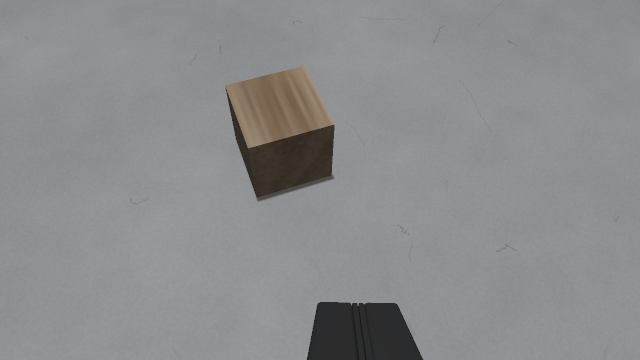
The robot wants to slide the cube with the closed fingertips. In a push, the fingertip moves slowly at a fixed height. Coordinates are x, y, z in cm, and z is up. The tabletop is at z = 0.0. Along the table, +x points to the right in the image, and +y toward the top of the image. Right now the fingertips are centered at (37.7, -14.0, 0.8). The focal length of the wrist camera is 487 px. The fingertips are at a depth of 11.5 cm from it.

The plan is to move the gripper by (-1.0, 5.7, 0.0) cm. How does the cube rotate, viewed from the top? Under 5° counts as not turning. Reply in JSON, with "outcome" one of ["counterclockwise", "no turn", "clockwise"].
{"outcome": "counterclockwise"}

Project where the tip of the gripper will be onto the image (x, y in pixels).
(317, 135)

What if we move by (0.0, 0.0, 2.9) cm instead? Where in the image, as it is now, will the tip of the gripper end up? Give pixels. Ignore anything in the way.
(368, 273)
